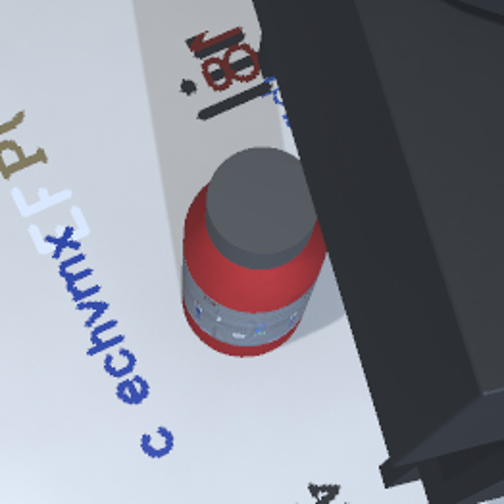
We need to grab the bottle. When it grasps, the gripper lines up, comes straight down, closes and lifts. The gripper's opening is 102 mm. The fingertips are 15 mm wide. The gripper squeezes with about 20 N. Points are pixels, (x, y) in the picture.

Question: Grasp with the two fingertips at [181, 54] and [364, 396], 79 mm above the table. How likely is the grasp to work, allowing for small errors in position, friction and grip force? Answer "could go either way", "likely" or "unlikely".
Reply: likely
